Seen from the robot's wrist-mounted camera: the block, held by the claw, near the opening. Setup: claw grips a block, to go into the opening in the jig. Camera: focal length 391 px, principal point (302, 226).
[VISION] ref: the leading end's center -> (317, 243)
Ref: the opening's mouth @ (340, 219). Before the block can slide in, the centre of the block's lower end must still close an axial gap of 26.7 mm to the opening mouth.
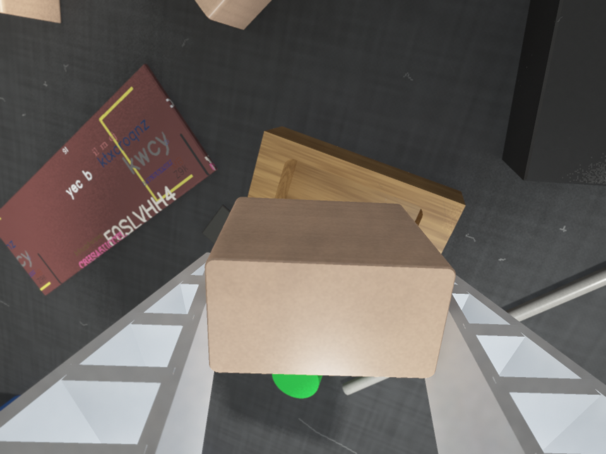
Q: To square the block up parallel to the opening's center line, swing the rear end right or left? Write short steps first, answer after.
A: Leading end at (317, 243)
30 mm back along its center line: (323, 294)
If it were straight, that would be at (284, 289)
The difference has a component of 38.0 px right
At about 4.16 px/mm, that's 38.0 / 4.16 = 9.1 mm
Its rear end leans asin(9.1 / 30) = 18° that way, so its leading end points left
Answer: left
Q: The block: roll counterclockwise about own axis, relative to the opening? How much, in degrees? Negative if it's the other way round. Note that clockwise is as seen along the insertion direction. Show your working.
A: Across its leading end, its midline runs from (235, 239) to (397, 246)
Matched to the opening, that would run from (238, 221) to (392, 263)
So it's rolled about 14° counterclockwise
Answer: +14
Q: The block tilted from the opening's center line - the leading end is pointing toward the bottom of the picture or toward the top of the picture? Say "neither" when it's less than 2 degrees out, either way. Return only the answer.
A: neither
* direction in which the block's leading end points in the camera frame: [-0.02, -0.36, 0.93]
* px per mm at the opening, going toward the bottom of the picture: 2.6
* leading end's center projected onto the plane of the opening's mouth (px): (335, 216)
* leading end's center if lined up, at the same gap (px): (322, 246)
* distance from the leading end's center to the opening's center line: 1.9 mm
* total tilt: 18 degrees
